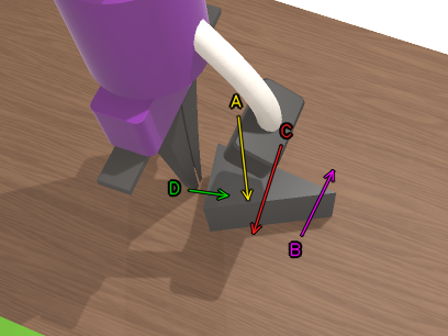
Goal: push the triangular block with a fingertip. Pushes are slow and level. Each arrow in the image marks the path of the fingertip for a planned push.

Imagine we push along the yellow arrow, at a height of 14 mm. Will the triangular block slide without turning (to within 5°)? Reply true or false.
false
